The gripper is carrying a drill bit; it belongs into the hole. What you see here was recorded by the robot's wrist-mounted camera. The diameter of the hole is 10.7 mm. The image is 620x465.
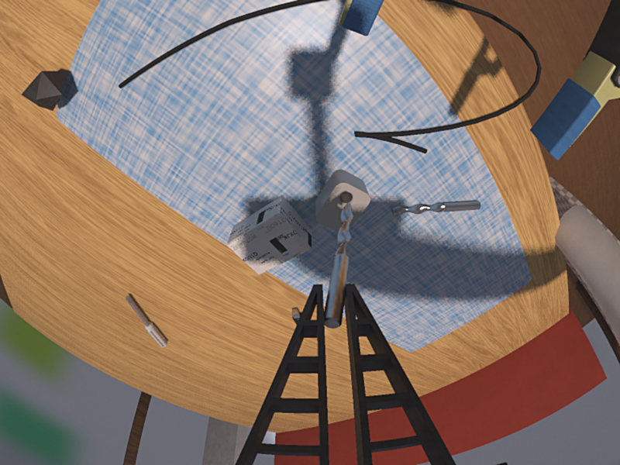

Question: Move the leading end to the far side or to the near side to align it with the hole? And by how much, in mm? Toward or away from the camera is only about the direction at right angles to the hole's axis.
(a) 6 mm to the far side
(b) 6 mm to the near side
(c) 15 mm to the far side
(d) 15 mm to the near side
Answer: a
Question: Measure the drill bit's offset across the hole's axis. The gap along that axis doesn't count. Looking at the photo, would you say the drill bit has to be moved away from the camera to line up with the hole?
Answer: Yes
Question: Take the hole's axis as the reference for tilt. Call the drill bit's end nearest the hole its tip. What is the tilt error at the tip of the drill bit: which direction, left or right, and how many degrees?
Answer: Right, 10°
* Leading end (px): (348, 207)
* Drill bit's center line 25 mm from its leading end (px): (345, 228)
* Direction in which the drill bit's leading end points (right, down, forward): [0.18, -0.61, 0.77]
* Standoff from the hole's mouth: 24 mm
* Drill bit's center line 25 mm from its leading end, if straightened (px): (352, 228)
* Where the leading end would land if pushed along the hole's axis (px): (344, 191)
